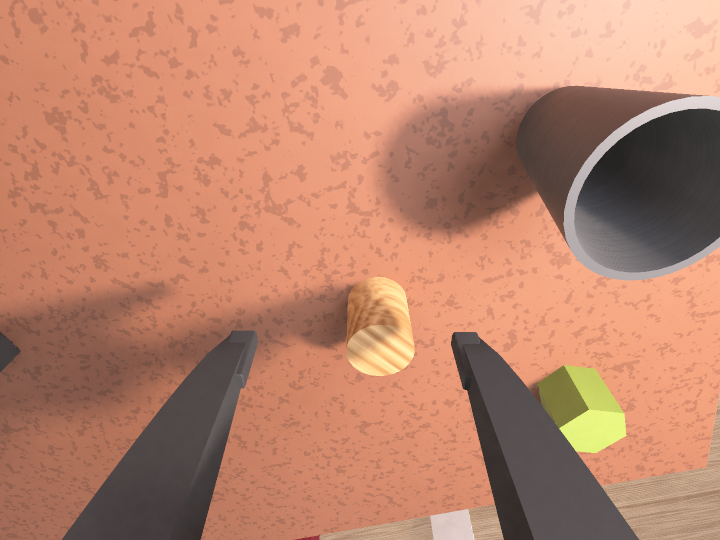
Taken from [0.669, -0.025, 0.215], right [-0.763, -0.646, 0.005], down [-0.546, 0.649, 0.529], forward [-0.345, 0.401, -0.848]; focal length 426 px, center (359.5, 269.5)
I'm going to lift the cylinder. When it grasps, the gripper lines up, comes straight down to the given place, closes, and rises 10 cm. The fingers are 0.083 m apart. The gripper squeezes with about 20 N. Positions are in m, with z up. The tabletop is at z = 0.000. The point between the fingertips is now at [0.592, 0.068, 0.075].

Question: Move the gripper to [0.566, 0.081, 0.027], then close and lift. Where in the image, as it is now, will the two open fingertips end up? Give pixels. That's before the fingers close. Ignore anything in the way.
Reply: [302, 315] and [450, 316]

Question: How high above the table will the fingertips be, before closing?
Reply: 0.027 m

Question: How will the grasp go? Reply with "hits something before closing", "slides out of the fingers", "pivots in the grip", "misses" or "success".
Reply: success

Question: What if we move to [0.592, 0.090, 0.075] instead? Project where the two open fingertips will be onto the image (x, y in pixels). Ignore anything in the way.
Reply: [231, 364] and [416, 366]

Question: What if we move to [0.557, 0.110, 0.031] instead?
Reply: [285, 358] and [427, 359]
